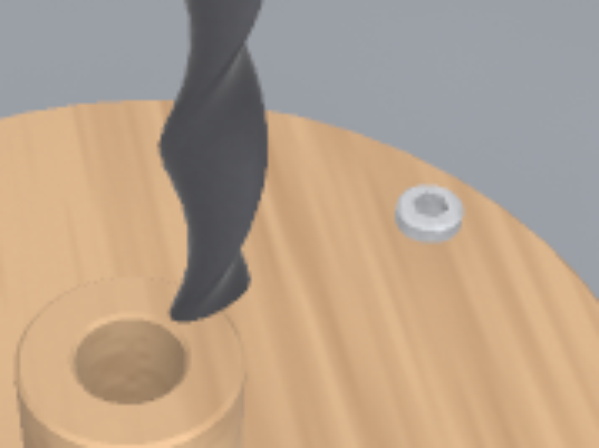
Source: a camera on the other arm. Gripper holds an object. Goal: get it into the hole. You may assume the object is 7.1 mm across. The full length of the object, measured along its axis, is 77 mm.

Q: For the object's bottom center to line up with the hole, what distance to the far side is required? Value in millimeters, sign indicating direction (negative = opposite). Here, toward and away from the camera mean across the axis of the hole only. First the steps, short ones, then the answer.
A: Bottom at [210, 295], hole at [130, 357]
Gap along the axis ≈ 5.7 mm
Pushed straight in, it lands at [209, 348]
Its miss has a component of 7.7 px to the far side
Scale that way ≈ 10.33 px/mm
Offset = 7.7 / 10.33 = 0.7 mm
=> -0.7
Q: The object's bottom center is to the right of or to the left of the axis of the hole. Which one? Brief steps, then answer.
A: Bottom at [210, 295], hole at [130, 357]
Gap along the axis ≈ 5.7 mm
Pushed straight in, it lands at [209, 348]
Its miss has a component of 79.1 px right
Scale that way ≈ 13.65 px/mm
Offset = 79.1 / 13.65 = 5.8 mm
=> right
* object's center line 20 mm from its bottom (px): [214, 75]
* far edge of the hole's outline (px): [130, 315]
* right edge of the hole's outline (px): [186, 356]
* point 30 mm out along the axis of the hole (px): [118, 28]
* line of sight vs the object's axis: 43 deg
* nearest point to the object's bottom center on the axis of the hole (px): [128, 304]
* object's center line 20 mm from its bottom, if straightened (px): [214, 75]
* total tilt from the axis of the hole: 0 deg
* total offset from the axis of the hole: 5.8 mm
